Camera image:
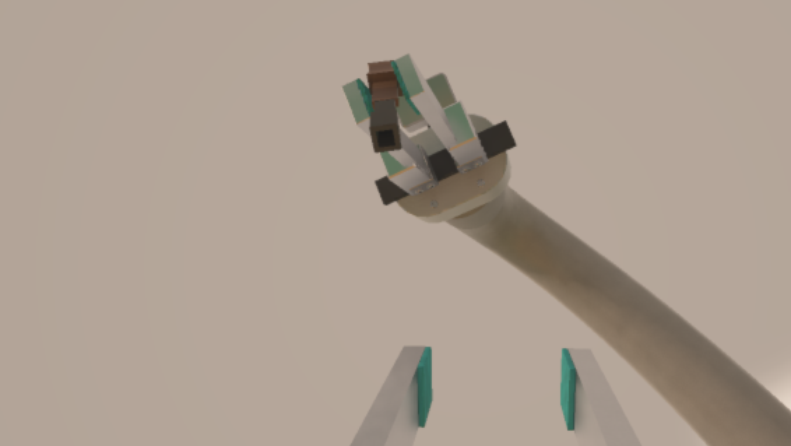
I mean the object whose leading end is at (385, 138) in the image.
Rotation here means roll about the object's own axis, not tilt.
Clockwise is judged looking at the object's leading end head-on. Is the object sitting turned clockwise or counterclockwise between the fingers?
Clockwise
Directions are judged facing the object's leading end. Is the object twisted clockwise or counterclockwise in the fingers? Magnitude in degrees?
Clockwise, 18.3°
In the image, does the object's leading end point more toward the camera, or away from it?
Toward
